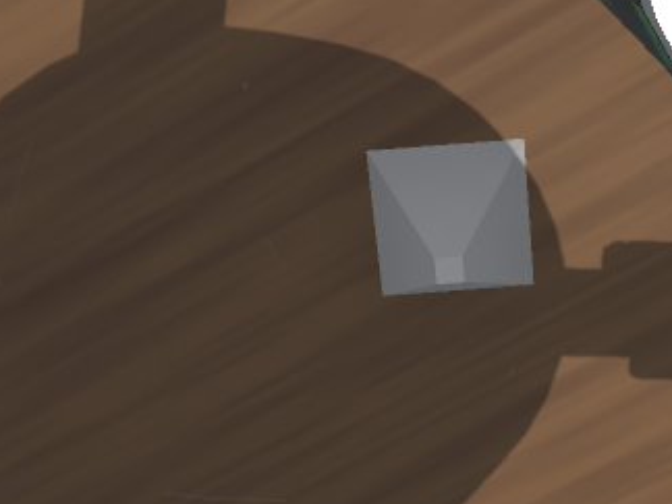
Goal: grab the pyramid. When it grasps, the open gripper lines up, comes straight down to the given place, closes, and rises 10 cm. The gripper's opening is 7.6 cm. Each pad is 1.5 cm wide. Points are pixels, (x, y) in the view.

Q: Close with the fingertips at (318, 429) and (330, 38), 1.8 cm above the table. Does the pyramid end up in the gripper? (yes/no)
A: no
